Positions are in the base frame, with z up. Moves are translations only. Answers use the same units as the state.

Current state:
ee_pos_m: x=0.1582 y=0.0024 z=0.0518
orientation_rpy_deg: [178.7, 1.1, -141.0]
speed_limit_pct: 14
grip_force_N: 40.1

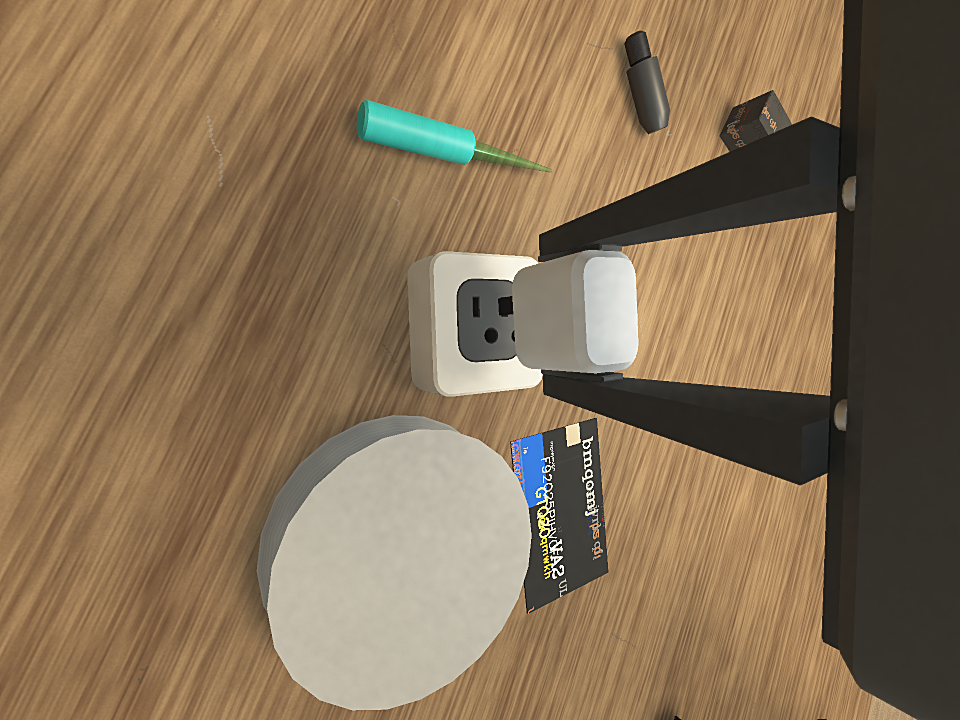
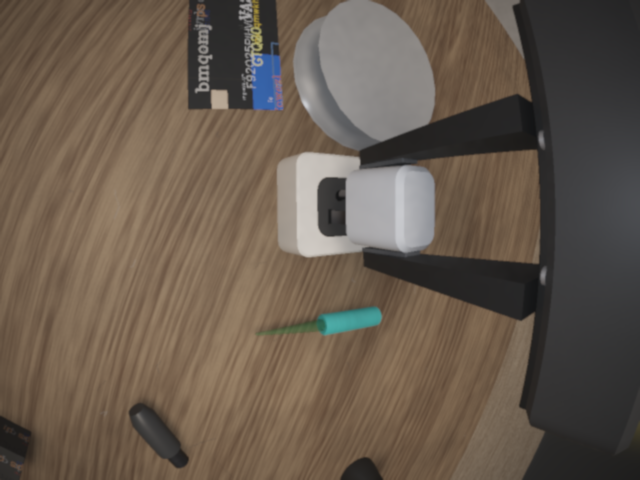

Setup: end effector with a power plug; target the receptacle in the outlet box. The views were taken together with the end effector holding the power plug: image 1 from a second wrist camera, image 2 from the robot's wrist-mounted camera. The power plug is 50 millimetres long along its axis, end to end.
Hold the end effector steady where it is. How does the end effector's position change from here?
x=0.0000 y=0.0000 z=0.0000
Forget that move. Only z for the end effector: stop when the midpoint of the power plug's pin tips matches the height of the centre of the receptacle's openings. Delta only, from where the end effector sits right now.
x=0.0000 y=0.0000 z=-0.0088
